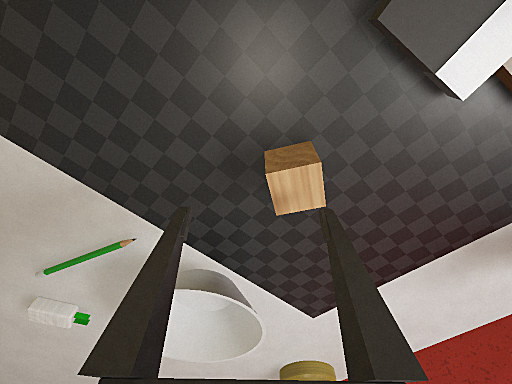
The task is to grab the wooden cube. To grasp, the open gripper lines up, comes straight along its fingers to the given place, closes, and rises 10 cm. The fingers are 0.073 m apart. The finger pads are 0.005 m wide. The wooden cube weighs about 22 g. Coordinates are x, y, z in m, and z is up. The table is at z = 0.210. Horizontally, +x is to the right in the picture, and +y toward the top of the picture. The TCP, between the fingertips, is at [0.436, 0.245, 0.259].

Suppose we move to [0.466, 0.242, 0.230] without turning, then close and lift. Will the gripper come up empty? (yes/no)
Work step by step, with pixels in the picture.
Open fingertips: [245, 185] and [352, 186]
Their height above the table: 0.020 m
Way in: clear.
The fingers overlap it by 0.015 m from their tips.
Width at the pads: 0.035 m
Once gripped, the pads press on it about 15° from head-on.
Weight: about 22 g
Center of mass: [293, 177]
The pads can hold that.
Answer: no
